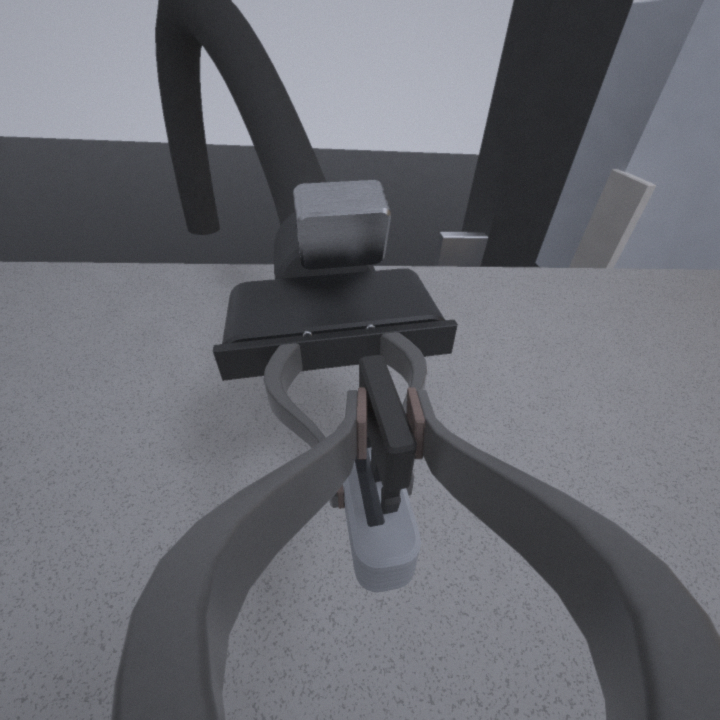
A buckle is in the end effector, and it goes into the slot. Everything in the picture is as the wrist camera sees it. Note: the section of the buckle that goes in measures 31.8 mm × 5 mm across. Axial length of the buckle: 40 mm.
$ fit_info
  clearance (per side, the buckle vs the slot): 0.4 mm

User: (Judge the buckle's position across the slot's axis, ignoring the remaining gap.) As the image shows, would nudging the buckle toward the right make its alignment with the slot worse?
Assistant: Yes
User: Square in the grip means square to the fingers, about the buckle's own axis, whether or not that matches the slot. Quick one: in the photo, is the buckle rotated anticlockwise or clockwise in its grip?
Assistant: It's rotated anticlockwise in its grip.
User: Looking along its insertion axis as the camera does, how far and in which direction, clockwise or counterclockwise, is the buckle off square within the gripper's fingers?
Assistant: It's 13° counterclockwise off square in the fingers.
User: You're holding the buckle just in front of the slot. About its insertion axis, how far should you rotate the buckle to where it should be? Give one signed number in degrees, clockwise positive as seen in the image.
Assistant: +2°
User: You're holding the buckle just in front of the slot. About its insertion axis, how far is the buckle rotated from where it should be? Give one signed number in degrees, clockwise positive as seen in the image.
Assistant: -2°
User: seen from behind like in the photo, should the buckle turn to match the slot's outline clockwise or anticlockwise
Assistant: clockwise
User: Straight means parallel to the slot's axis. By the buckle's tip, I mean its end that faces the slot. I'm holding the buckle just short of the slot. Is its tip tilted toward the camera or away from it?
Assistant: Away from the camera.
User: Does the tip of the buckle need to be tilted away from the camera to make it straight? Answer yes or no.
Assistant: no
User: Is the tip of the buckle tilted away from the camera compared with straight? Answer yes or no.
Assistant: yes
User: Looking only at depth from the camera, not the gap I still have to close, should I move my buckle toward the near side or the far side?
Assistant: Toward the near side.
